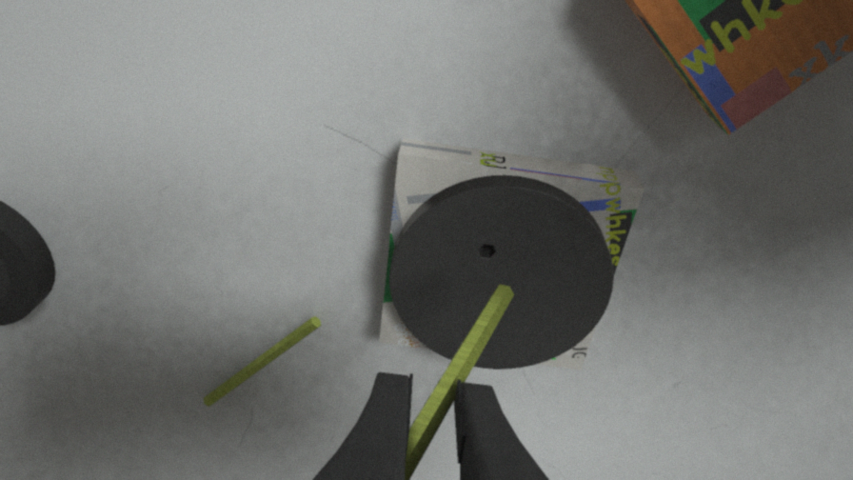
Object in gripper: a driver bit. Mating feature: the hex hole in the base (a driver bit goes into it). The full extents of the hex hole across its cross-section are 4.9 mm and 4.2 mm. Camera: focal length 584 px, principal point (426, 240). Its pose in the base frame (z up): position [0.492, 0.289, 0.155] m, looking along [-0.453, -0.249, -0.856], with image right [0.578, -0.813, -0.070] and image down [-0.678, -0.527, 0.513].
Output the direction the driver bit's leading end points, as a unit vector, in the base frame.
[0.16, -0.30, -0.94]
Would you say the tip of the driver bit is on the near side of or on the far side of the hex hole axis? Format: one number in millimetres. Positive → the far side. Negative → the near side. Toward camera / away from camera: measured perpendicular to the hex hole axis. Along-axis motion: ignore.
-6.2
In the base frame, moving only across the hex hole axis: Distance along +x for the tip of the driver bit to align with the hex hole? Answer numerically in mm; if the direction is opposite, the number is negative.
-7.1
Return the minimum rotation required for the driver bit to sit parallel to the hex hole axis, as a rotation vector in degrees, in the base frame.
[18, 10, 0]
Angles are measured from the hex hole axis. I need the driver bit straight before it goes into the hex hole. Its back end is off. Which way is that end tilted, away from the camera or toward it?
Toward the camera.
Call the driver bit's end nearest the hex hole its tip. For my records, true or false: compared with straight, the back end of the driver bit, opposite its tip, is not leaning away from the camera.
True
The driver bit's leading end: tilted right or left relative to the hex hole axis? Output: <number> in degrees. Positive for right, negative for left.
19.6
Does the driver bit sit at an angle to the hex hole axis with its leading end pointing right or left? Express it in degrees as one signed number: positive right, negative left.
19.6
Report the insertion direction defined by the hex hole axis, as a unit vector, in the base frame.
[0.00, 0.00, -1.00]
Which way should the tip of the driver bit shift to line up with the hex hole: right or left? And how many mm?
Left, 3.8 mm
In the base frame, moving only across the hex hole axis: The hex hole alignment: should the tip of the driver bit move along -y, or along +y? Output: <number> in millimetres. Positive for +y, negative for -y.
-1.2
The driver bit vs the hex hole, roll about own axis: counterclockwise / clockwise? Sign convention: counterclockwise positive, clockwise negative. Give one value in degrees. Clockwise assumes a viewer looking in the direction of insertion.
9.5
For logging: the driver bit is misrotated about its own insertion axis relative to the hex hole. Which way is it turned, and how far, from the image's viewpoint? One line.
counterclockwise 9.5 degrees
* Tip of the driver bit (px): (504, 292)
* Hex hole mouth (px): (487, 252)
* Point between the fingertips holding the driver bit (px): (433, 388)
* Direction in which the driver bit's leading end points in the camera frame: [0.41, -0.43, 0.81]
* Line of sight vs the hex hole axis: 32.0°
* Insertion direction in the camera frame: [0.07, -0.51, 0.86]
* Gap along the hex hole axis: 27.4 mm
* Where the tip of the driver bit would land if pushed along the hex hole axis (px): (500, 231)
